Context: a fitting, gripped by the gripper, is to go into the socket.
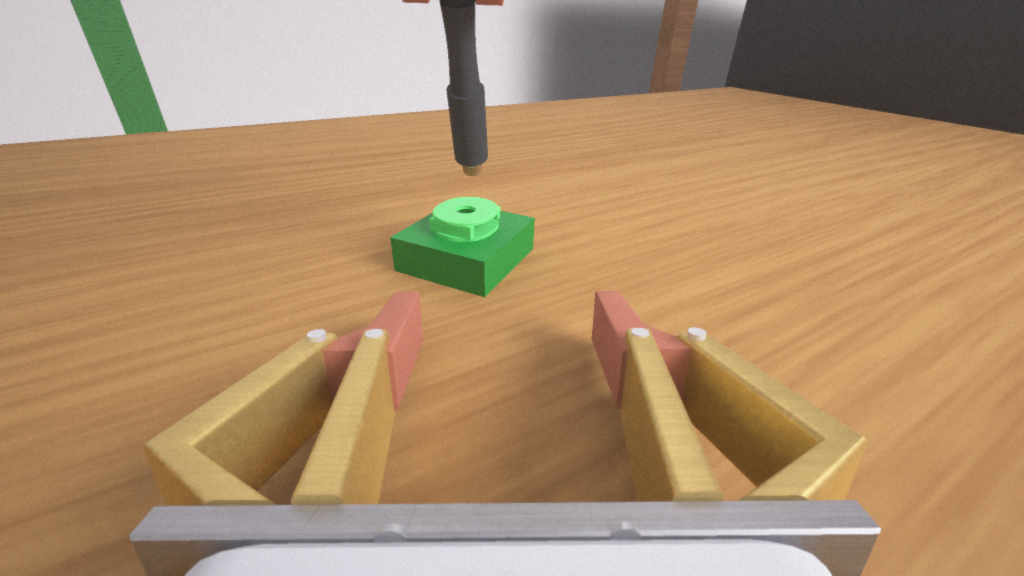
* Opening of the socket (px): x=465, y=209
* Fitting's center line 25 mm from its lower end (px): x=468, y=118
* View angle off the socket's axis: 68.0°
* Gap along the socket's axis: 18.0 mm
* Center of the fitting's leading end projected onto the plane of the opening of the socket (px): x=473, y=209
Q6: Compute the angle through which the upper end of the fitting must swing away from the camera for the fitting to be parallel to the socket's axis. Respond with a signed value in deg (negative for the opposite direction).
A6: 21.1
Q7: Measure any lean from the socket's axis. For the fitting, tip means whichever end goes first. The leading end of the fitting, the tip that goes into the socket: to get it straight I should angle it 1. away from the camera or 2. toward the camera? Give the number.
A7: 2
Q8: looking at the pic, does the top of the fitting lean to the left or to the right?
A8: left
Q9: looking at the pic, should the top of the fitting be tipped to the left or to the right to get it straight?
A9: right
